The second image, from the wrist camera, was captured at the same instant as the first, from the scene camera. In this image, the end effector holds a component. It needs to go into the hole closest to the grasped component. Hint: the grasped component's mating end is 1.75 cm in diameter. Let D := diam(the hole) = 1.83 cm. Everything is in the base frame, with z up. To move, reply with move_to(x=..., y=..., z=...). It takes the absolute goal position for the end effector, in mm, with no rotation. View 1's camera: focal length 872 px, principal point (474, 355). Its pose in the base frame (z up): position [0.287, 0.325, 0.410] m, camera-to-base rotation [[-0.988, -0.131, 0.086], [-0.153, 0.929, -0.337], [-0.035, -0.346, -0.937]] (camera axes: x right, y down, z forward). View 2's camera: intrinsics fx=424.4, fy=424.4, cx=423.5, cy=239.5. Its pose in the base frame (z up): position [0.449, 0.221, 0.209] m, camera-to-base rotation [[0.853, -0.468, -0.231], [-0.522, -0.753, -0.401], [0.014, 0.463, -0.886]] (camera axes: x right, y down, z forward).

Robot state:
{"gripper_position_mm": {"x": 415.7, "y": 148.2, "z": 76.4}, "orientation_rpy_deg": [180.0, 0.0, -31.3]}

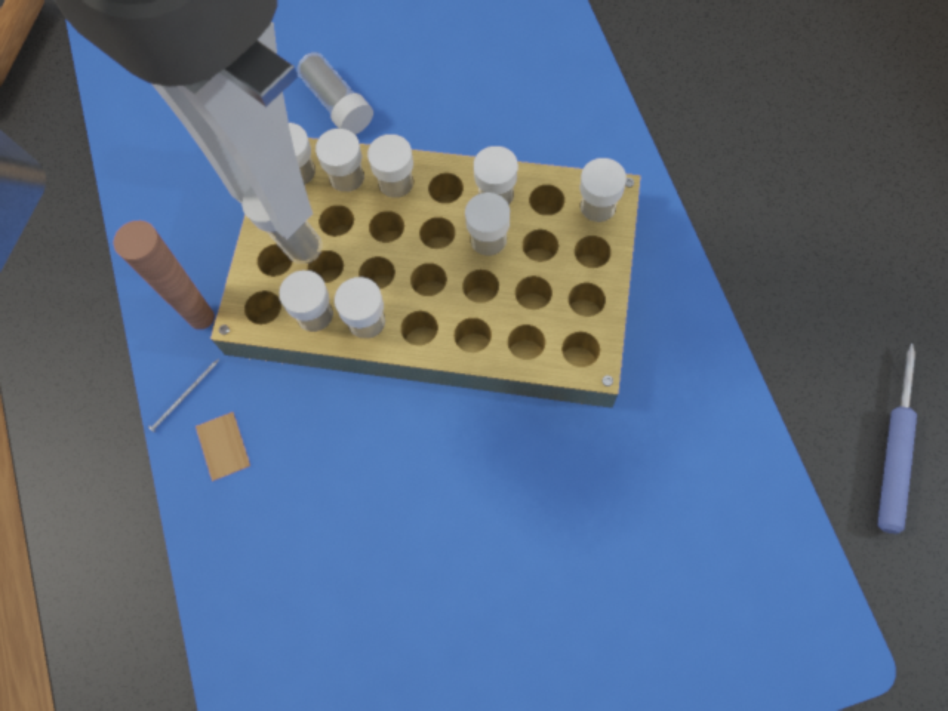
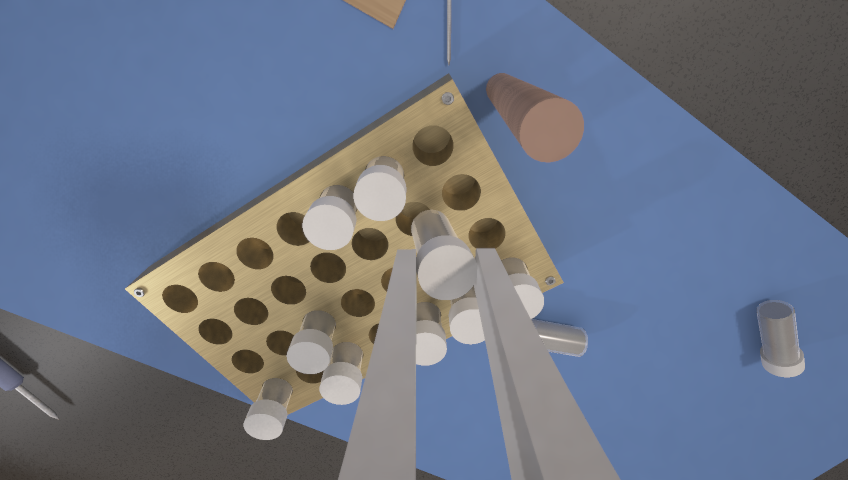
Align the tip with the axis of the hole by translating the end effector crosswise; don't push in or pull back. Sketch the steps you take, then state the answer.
Now at {"x": 415.7, "y": 148.2, "z": 76.4}
Move by {"x": -7.5, "y": 1.7, "z": 0.0}
x: 415.7 - 7.5 = 408.2
y: 148.2 + 1.7 = 149.9
z: 76.4 + 0.0 = 76.4
Answer: move_to(x=408.2, y=149.9, z=76.4)

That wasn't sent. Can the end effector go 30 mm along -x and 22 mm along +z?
move_to(x=385.7, y=148.2, z=98.4)
